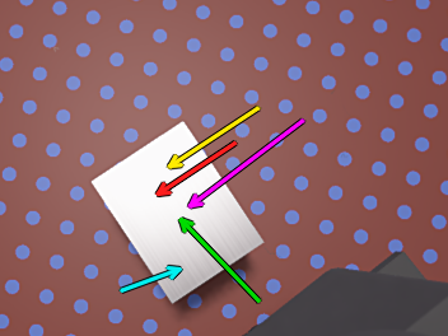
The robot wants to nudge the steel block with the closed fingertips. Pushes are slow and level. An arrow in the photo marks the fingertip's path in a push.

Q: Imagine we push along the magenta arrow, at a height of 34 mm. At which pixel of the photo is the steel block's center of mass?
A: (177, 216)

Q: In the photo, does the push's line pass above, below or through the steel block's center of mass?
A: Through it

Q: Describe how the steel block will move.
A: It slides along with almost no turn.
